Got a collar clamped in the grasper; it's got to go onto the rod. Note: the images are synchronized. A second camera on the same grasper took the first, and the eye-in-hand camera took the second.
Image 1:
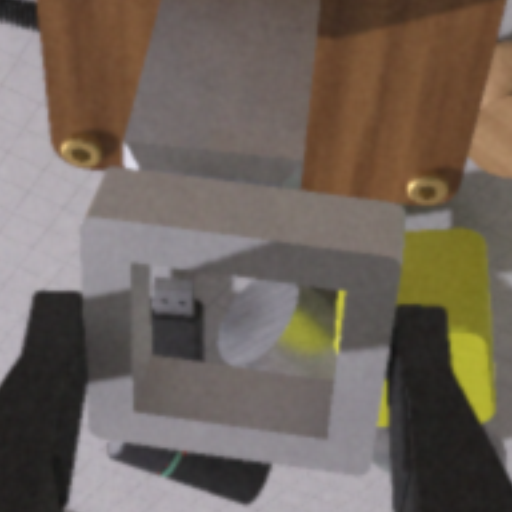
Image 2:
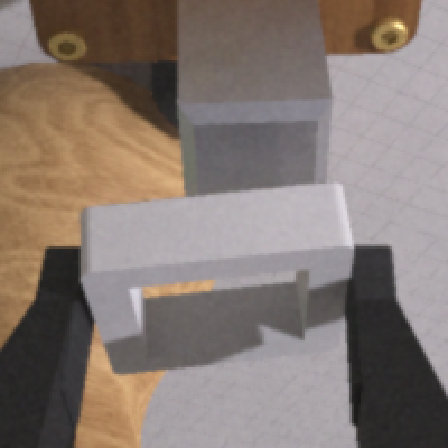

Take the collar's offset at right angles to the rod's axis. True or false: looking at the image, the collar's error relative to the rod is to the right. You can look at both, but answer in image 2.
False

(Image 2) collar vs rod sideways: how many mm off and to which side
6 mm, left

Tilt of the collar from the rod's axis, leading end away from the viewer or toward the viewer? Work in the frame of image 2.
Toward

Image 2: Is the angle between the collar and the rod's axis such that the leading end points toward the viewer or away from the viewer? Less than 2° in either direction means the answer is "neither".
Toward

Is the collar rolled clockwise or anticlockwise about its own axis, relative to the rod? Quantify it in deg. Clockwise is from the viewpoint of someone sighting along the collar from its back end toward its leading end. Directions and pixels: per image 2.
1.4° anticlockwise

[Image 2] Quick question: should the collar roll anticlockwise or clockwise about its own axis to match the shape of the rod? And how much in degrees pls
1.4° clockwise

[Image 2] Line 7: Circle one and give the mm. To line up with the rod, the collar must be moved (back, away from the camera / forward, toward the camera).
Forward, toward the camera, 3 mm

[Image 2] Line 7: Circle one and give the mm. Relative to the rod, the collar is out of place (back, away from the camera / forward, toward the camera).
Back, away from the camera, 3 mm

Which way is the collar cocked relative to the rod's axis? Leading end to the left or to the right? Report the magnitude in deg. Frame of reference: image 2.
3.3° left

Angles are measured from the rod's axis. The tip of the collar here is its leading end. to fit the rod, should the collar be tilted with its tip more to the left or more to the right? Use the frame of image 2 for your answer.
right

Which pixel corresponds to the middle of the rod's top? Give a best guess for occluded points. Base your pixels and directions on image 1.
(209, 223)

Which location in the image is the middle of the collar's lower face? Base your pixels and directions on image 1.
(246, 298)

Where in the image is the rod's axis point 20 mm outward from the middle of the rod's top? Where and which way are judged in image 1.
(184, 365)

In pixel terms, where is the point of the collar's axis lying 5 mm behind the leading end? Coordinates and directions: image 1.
(239, 330)

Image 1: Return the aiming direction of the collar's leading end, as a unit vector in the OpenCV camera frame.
[0.12, -0.56, 0.82]

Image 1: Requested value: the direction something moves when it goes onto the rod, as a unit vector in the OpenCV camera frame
[0.08, -0.70, 0.71]

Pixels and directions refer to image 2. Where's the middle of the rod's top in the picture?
(256, 165)

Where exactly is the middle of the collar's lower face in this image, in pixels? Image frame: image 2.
(217, 254)

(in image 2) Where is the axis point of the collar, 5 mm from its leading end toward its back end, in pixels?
(220, 289)

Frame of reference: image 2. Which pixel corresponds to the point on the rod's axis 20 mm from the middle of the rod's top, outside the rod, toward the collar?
(264, 285)

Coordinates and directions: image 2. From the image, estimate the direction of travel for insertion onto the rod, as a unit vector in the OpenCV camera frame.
[-0.06, -0.71, 0.70]

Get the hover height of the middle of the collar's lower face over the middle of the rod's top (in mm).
13

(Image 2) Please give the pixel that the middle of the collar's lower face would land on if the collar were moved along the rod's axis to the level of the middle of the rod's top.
(215, 181)

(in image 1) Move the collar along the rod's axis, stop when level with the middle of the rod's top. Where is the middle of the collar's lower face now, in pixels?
(258, 212)

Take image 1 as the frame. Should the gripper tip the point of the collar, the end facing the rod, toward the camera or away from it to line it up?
Toward the camera

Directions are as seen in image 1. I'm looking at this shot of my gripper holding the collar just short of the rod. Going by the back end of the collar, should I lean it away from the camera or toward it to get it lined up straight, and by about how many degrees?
Away from the camera, 9.5°
